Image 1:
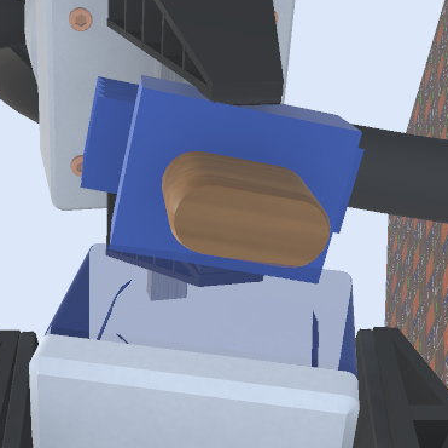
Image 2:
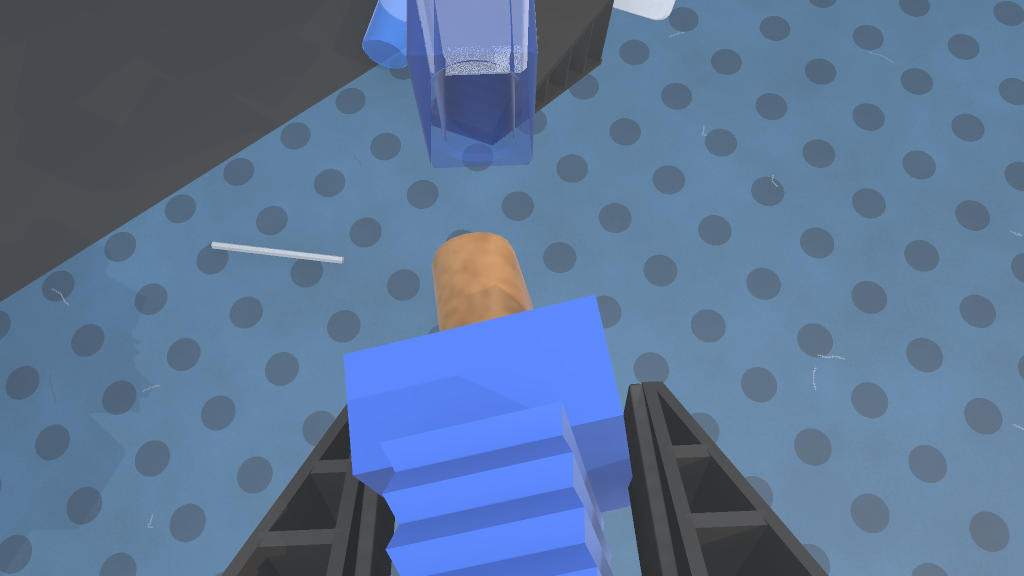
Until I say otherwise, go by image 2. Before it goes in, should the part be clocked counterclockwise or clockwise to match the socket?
clockwise

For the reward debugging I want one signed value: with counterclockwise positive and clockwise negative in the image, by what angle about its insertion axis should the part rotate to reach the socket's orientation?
-9°

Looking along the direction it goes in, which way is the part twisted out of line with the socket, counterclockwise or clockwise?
It's twisted 9° counterclockwise out of line.

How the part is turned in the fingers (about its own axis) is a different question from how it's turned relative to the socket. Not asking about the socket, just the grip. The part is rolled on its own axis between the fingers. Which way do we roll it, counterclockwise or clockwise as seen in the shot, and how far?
Clockwise, 10°

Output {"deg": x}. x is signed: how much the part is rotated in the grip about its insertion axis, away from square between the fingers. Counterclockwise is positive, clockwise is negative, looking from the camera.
{"deg": 10}

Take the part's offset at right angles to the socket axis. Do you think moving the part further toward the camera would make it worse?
No

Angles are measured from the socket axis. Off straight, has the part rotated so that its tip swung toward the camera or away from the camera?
Away from the camera

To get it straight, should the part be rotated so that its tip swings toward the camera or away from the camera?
Toward the camera

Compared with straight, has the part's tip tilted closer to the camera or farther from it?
Farther from the camera.

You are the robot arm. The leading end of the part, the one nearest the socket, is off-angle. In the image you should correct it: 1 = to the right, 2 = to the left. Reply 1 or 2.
1

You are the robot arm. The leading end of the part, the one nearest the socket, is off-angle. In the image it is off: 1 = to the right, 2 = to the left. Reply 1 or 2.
2
